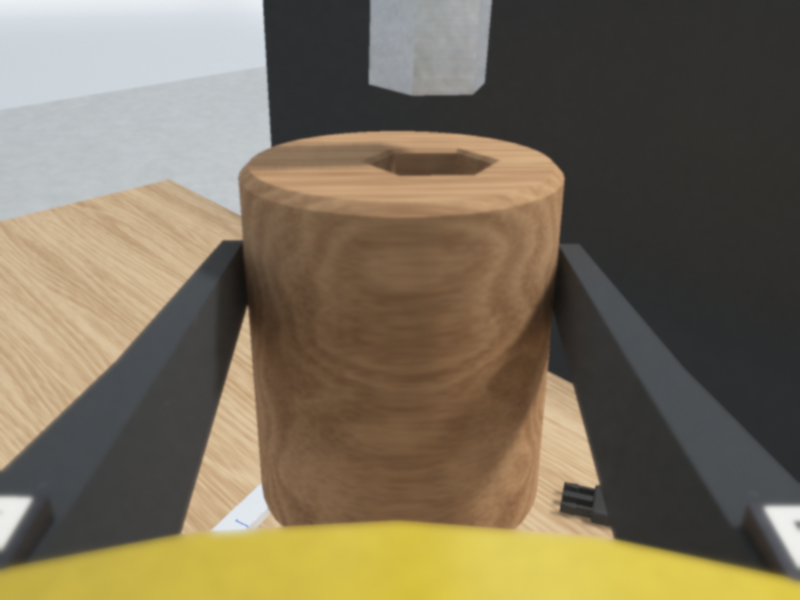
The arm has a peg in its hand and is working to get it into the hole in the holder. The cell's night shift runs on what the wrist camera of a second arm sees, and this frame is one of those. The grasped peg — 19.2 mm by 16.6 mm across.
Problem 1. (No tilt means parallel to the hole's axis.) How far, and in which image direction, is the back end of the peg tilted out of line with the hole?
2° to the right
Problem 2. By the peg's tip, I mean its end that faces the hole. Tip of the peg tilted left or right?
Left
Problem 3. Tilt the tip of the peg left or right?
Right
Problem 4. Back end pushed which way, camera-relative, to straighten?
Away from the camera.
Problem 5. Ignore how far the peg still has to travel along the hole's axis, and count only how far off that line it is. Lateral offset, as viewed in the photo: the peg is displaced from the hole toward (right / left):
Left
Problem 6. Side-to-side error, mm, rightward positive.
-0.7 mm
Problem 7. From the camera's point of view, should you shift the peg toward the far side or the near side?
The near side
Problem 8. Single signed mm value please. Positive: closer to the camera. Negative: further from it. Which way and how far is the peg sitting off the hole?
-5.4
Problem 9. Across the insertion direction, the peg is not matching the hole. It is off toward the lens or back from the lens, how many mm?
Back from the lens, 5.4 mm.
